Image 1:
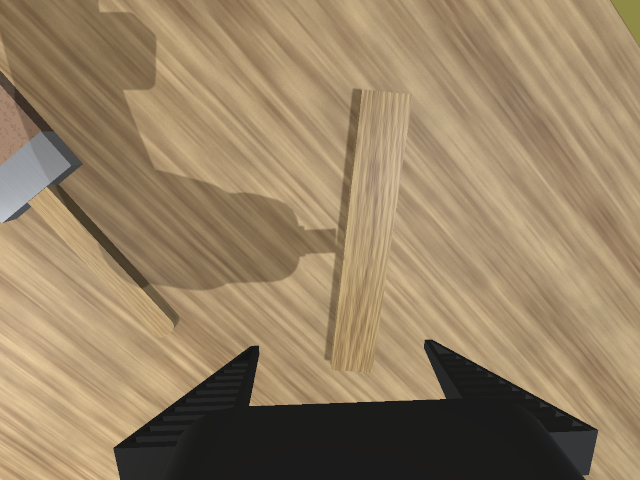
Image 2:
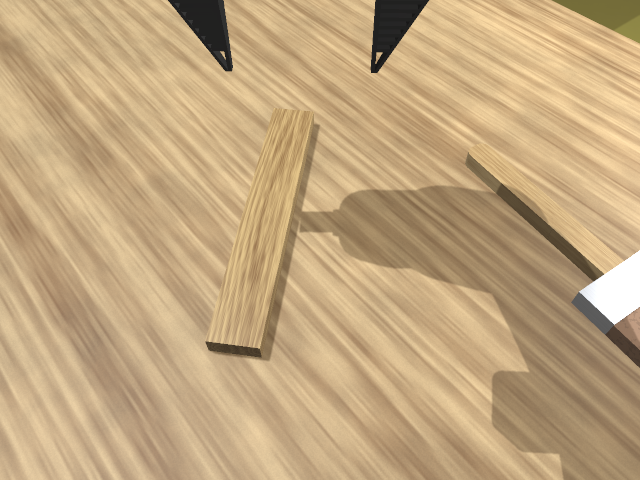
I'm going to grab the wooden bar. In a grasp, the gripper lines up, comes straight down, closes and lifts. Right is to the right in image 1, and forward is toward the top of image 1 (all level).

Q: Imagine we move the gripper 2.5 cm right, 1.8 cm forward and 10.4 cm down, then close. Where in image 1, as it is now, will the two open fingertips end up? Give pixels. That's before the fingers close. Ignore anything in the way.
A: (313, 245) and (419, 241)

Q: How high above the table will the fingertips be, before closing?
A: 0.7 cm

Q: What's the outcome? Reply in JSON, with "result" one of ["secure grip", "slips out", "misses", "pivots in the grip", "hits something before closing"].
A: {"result": "secure grip"}

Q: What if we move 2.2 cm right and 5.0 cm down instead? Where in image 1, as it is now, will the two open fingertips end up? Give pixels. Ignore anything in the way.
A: (309, 300) and (437, 296)

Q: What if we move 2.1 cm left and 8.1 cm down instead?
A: (243, 281) and (357, 278)

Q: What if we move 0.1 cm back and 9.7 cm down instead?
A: (278, 274) and (384, 270)
